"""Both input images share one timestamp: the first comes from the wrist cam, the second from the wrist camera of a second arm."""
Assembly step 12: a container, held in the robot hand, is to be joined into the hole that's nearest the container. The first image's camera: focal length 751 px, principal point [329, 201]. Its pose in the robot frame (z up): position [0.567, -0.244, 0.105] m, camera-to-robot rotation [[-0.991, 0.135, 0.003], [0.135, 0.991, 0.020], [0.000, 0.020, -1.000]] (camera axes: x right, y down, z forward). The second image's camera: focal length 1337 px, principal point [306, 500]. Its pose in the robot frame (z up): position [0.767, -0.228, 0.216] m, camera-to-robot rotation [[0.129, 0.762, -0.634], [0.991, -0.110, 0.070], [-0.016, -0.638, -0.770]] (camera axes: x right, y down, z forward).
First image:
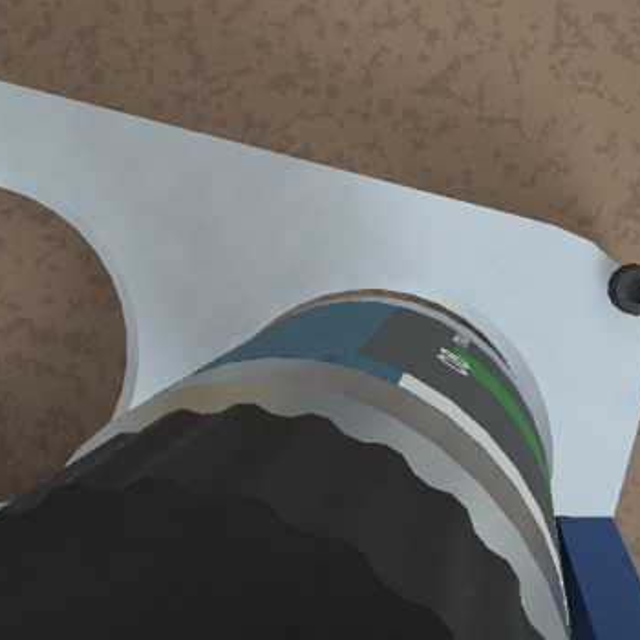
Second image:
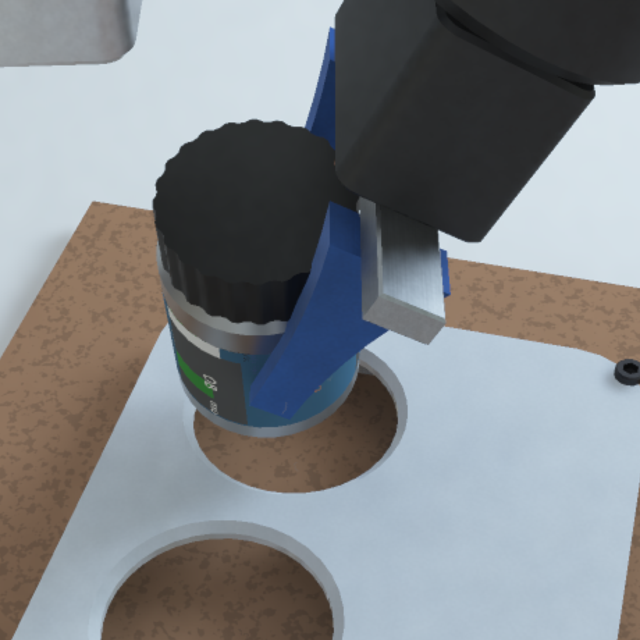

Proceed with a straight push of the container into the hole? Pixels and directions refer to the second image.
No. Swing the container's rear end 14 deg to the far side, pivoting on its leading end. Shift the container 5.2 mm right. Then push it straight in.
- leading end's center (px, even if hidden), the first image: [374, 458]
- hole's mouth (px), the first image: [370, 458]
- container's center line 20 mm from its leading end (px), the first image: [335, 537]
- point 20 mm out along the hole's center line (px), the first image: [380, 525]
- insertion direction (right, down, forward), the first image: [0.00, -0.02, 1.00]
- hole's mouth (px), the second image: [295, 409]
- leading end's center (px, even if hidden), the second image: [268, 362]
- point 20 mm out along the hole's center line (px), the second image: [293, 341]
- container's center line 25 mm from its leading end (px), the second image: [263, 293]
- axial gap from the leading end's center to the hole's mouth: 14.3 mm
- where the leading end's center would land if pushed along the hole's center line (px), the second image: [271, 410]
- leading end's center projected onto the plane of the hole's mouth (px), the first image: [368, 419]
